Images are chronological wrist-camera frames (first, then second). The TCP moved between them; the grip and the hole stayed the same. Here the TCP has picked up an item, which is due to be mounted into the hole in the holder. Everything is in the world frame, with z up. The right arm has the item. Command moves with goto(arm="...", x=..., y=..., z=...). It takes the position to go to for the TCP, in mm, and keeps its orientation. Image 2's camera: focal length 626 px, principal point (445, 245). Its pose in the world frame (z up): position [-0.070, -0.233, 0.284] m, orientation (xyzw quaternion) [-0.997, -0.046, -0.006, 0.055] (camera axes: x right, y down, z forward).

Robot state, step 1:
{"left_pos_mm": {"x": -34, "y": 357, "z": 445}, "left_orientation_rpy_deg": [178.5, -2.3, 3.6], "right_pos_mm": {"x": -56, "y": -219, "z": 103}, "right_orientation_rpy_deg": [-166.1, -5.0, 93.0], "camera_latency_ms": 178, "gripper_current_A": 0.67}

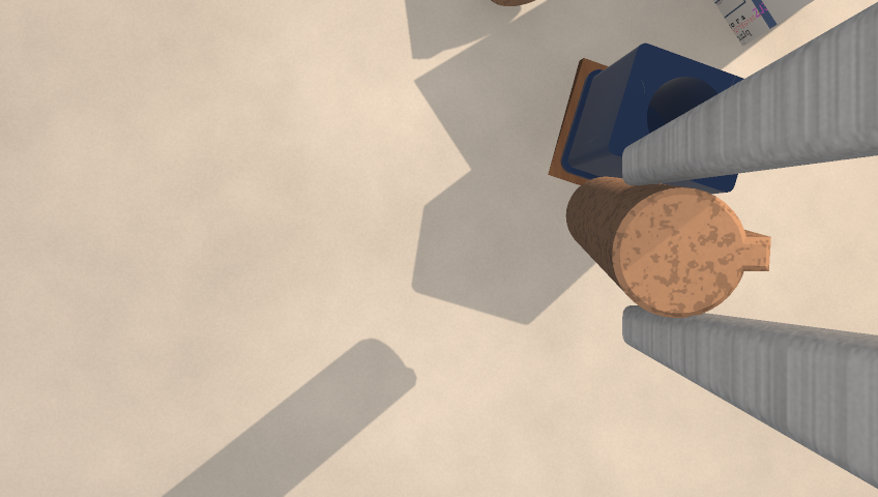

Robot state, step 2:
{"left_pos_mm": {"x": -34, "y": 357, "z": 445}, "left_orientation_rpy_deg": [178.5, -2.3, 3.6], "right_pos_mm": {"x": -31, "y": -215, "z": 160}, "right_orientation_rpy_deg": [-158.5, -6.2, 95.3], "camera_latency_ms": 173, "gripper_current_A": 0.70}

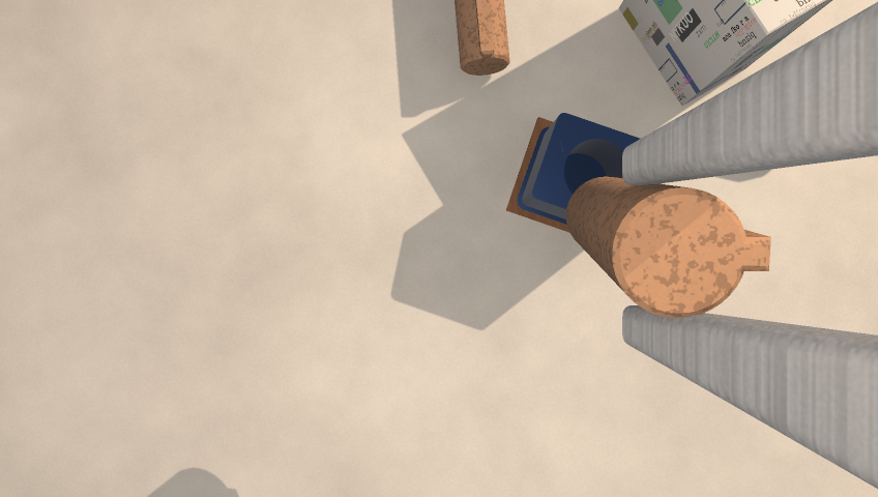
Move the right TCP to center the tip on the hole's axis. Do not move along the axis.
goto(arm="right", x=-22, y=-194, z=163)

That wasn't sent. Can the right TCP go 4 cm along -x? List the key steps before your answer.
Now at {"x": -31, "y": -215, "z": 160}
Move by {"x": -40, "y": 0, "z": 0}
x: -31 - 40 = -71
y: -215 + 0 = -215
z: 160 + 0 = 160
Answer: goto(arm="right", x=-71, y=-215, z=160)
